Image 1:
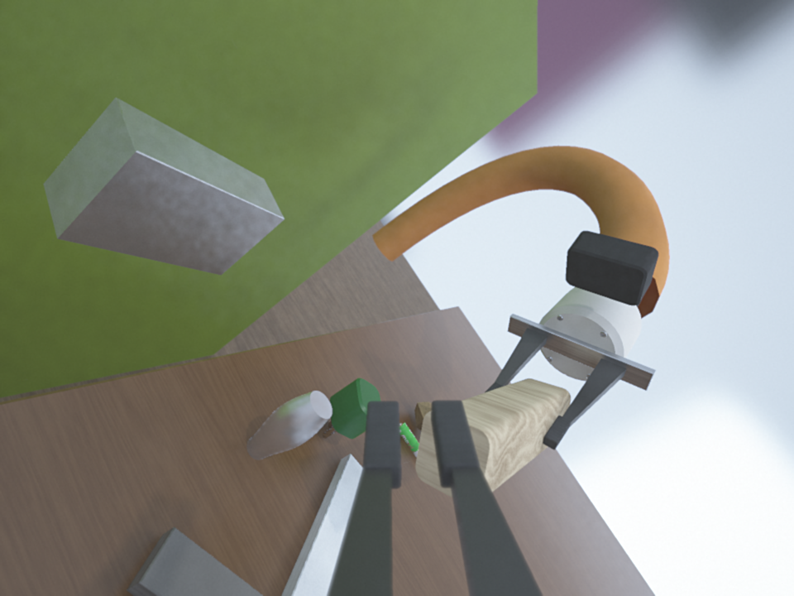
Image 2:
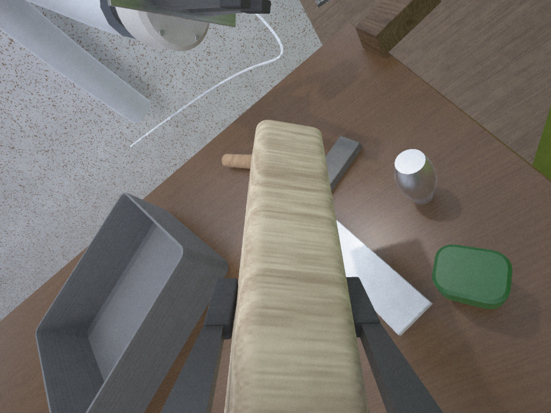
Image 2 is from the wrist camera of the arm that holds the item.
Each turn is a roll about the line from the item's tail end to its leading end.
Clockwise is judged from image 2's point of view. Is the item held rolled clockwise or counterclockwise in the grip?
clockwise
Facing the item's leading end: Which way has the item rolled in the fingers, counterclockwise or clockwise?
counterclockwise
